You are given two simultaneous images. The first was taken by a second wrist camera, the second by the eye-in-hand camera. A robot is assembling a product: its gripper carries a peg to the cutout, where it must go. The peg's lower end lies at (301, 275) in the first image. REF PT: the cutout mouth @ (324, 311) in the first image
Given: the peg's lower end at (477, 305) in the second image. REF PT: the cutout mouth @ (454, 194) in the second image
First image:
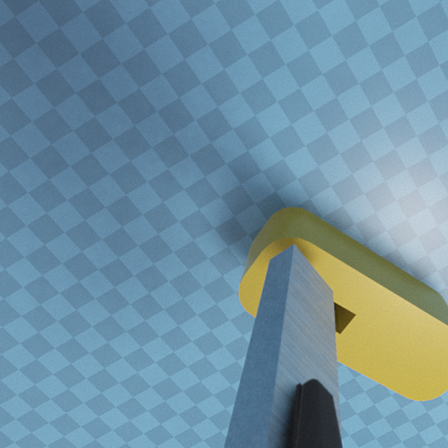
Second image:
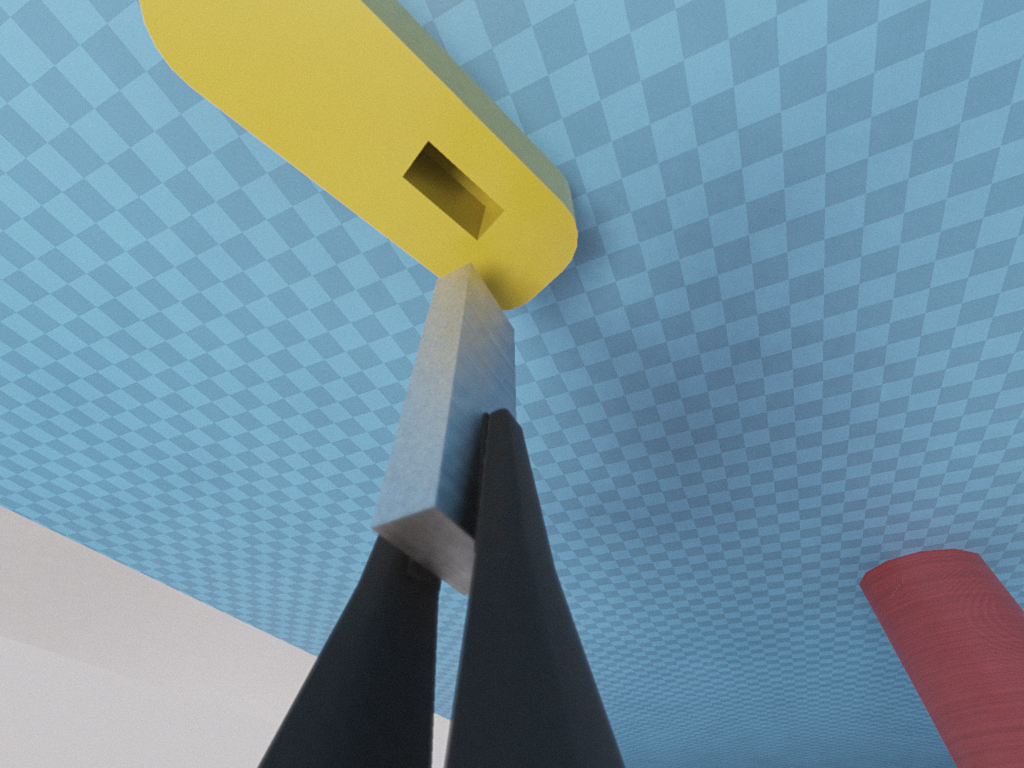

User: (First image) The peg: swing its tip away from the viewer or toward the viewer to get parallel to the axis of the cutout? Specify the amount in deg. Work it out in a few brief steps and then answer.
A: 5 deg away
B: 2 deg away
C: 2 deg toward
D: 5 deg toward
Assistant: Tip at (301, 275)
30 mm back along its center line: (295, 356)
If it were straight, that would be at (301, 352)
The difference has a component of 3.1 px away from the viewer
At about 3.49 px/mm, that's 3.1 / 3.49 = 0.9 mm
Its rear end leans asin(0.9 / 30) = 2° that way, so its tip points toward the viewer
=> B
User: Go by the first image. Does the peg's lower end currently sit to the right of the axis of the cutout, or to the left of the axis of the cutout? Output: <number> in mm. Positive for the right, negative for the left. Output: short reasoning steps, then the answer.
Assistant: Tip at (301, 275), cutout at (324, 311)
Gap along the axis ≈ 10.7 mm
Pushed straight in, it lands at (302, 257)
Its miss has a component of 19.6 px to the left
Scale that way ≈ 2.76 px/mm
Offset = 19.6 / 2.76 = 7.1 mm
=> -7.1
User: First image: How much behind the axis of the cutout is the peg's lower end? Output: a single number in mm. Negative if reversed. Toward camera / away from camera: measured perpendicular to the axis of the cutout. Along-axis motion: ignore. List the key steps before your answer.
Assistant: The first image: tip at (301, 275), cutout at (324, 311)
The second image: tip at (477, 305), cutout at (454, 194)
Let g be the gap along the axis, d the offset away from the first image's camera, and s the offset to the right in the first image
s ≈ -7.1 mm
In the first image it looks -11.0 mm out along the axis: 0.64 g + 0.77 d + 0.03 s = -11.0
In the second image it looks 21.1 mm out along the axis: 0.36 g - 0.86 d + 0.36 s = 21.1
Solving: g = 10.8 mm, d = -23.0 mm
=> -23.0
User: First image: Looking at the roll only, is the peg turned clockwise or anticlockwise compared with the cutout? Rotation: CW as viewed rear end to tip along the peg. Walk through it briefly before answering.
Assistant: Across its tip, its midline runs from (290, 283) to (314, 268)
Matched to the cutout, that would run from (293, 285) to (310, 264)
So it's rolled about 19° clockwise
=> Clockwise
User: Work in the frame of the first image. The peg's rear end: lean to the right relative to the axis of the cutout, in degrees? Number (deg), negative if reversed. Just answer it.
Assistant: -3
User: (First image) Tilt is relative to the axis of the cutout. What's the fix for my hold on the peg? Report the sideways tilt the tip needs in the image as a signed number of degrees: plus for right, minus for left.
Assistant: -3°
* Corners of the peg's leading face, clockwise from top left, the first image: (269, 259), (294, 243), (333, 291), (309, 305)
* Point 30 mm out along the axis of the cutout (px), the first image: (331, 385)
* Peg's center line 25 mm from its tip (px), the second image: (470, 367)
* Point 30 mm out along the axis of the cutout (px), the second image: (430, 250)
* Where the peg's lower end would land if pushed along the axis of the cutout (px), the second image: (481, 284)
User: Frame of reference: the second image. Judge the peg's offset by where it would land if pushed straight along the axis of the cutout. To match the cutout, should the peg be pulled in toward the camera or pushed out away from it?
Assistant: Pulled in
